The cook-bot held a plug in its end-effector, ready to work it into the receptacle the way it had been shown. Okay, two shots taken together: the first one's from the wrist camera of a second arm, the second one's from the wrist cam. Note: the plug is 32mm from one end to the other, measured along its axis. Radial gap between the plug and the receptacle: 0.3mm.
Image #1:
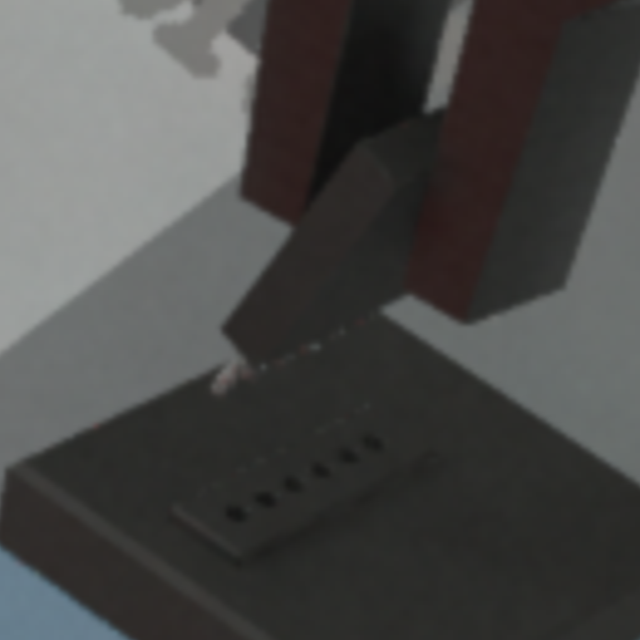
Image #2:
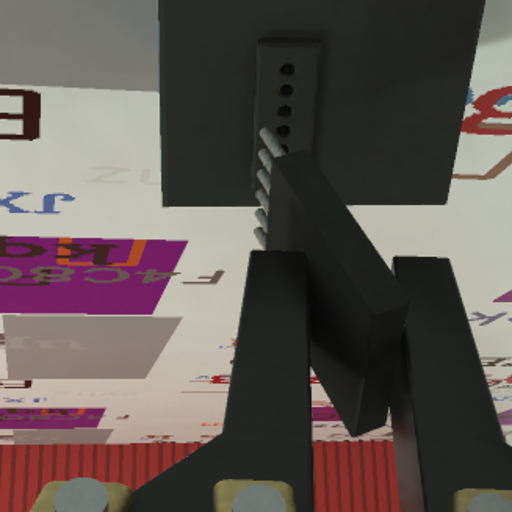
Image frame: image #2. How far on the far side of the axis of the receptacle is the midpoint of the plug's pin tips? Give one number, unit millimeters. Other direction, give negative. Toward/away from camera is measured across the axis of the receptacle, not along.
0.6
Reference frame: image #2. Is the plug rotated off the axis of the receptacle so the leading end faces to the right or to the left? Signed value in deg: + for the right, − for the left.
-20.6
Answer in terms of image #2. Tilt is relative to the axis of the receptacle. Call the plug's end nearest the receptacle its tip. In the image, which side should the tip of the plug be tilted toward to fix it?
Right
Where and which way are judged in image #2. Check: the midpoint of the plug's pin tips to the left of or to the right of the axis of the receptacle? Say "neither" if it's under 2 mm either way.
Left
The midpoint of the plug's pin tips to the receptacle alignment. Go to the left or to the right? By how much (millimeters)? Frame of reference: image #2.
3.9 mm right
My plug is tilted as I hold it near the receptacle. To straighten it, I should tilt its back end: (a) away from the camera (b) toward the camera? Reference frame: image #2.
b
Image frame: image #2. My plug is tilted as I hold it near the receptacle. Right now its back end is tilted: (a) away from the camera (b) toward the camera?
a
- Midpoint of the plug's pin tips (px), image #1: (292, 352)
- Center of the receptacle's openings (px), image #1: (308, 476)
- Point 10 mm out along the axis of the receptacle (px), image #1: (331, 382)
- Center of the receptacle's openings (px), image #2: (284, 121)
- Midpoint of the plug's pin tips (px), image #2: (261, 182)
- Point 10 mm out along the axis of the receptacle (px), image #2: (290, 170)
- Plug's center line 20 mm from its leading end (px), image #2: (331, 294)
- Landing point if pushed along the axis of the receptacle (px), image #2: (256, 127)
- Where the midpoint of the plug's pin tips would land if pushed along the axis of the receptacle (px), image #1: (266, 457)
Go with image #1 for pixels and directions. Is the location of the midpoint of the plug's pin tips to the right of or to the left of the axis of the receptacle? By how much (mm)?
3.7 mm left
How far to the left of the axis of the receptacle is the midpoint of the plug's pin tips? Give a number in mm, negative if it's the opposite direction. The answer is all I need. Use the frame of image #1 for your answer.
3.7
